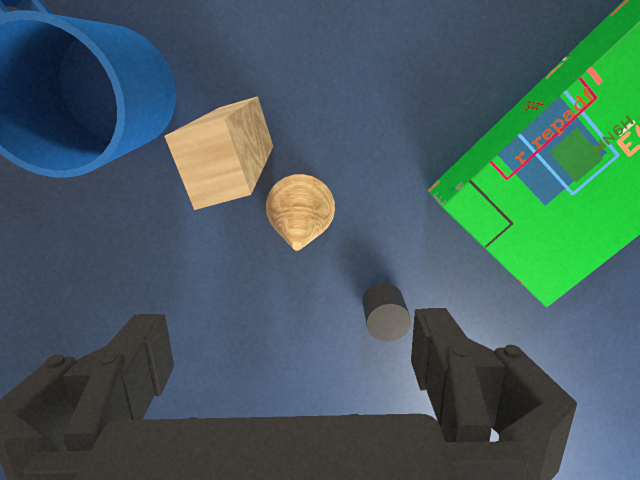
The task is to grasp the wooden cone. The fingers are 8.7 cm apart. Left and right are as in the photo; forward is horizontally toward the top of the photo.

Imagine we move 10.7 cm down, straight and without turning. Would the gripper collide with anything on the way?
No

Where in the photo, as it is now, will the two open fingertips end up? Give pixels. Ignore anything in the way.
(226, 230) and (374, 228)

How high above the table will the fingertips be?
4.9 cm

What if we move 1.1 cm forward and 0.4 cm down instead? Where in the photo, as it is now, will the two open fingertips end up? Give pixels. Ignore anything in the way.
(169, 307) and (412, 302)

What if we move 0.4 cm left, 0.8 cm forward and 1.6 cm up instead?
(139, 348) and (413, 343)

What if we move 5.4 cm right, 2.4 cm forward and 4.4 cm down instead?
(319, 231) and (520, 227)

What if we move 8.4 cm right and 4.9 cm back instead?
(395, 439) and (609, 434)

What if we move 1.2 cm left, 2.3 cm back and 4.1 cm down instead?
(177, 328) and (363, 324)

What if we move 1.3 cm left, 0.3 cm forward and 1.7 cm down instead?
(150, 307) and (371, 302)

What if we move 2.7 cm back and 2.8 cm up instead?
(154, 461) and (423, 455)

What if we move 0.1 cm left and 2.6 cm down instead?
(187, 302) and (397, 298)
